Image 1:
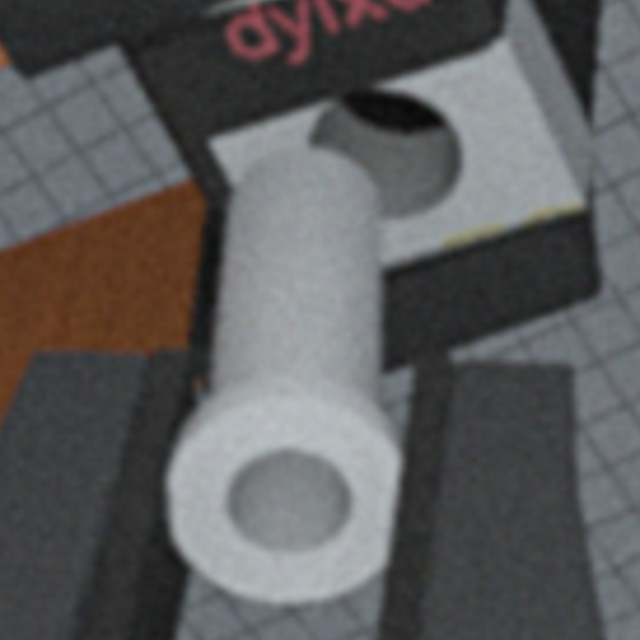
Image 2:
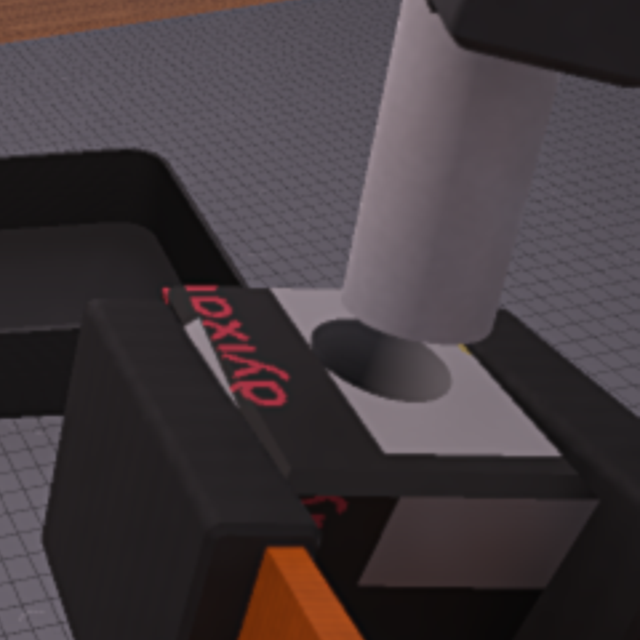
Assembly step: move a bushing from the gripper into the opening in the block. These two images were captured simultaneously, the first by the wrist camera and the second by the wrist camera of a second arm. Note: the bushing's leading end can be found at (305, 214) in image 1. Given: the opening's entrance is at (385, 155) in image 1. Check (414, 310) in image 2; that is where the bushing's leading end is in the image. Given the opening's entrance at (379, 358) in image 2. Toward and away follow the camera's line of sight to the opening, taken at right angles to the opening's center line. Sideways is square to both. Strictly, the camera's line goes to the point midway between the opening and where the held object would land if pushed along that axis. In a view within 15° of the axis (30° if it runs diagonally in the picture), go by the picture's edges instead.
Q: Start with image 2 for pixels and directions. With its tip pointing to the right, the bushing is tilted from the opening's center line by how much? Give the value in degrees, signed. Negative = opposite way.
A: 8
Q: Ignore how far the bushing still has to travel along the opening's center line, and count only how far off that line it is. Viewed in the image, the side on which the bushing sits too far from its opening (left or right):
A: Right
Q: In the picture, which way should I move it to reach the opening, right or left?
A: left
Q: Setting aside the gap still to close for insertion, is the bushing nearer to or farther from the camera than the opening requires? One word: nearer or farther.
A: nearer
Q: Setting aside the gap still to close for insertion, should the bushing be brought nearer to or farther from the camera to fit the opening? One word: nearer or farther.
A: farther
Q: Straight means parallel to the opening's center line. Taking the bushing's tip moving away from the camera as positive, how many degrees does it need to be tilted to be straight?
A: 4°
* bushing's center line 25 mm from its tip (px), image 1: (292, 446)
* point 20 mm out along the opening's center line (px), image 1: (346, 354)
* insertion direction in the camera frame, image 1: [0.04, -0.54, 0.84]
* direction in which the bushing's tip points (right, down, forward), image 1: [-0.08, -0.44, 0.89]
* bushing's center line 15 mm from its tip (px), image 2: (464, 99)
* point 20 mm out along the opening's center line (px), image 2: (482, 118)
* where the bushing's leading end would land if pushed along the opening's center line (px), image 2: (379, 389)
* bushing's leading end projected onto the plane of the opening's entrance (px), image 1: (321, 148)
